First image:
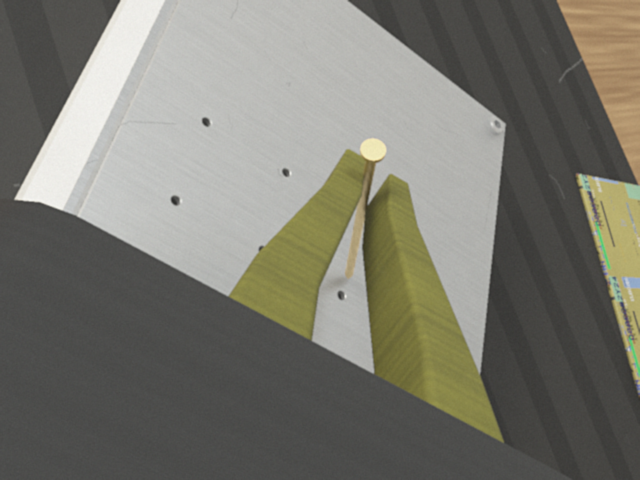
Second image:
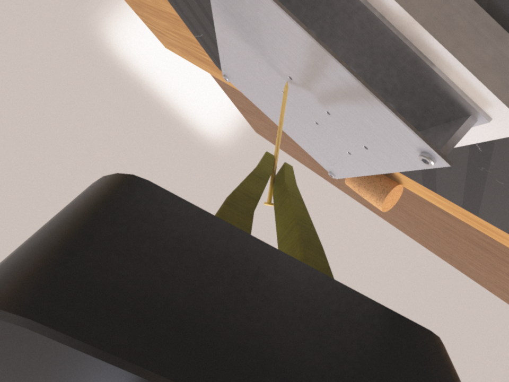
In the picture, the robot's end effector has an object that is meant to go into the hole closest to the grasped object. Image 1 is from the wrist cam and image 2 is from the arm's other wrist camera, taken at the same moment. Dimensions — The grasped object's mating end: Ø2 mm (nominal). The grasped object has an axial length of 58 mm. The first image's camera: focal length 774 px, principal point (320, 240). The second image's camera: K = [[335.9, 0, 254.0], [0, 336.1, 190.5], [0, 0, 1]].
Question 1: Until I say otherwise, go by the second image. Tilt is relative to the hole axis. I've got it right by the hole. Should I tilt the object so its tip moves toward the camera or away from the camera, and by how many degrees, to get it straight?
Tip toward the camera, 13°
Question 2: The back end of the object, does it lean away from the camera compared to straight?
No
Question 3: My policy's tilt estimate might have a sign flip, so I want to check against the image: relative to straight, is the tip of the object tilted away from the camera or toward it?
The tip is tilted away from the camera.
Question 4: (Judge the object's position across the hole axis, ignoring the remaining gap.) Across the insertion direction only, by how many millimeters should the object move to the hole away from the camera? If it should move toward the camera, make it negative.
-5.0 mm
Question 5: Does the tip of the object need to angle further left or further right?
Further right
